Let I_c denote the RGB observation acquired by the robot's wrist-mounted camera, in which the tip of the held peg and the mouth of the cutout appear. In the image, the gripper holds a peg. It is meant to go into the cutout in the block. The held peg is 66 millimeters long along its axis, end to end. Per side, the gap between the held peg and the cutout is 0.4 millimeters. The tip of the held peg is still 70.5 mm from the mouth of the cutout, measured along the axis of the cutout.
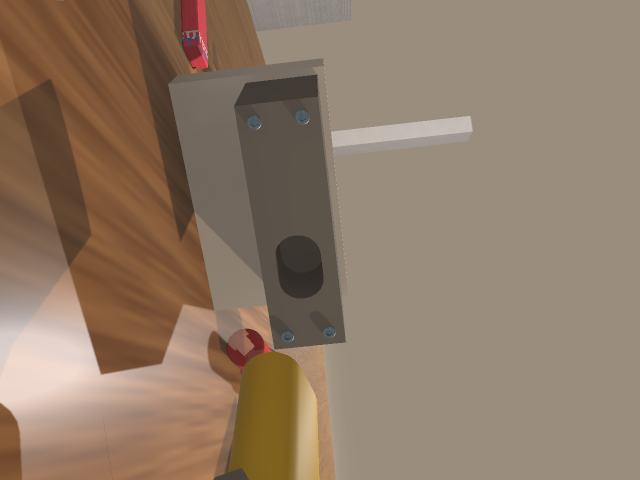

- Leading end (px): (279, 390)
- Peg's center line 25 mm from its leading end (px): (276, 465)
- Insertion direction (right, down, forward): [-0.01, -0.41, 0.91]
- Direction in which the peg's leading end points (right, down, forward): [-0.02, -0.44, 0.90]
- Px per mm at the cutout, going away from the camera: 2.6
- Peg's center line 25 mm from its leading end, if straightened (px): (274, 462)
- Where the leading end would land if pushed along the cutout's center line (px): (289, 264)
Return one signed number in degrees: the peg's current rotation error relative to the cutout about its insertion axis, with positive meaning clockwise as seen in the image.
-17
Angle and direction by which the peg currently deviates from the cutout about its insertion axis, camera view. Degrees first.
17° counterclockwise
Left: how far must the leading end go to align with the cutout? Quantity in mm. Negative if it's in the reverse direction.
-3.6
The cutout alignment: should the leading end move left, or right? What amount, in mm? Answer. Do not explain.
Right, 3.6 mm
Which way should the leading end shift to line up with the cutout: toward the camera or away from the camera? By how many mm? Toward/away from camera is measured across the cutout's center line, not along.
Away, 0.8 mm
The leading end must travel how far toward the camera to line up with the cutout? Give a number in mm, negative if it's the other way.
-0.8
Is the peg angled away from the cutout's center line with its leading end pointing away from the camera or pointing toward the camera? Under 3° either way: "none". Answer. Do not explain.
none
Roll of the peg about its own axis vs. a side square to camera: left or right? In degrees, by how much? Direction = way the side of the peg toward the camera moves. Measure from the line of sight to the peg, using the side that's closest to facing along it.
Left, 27°
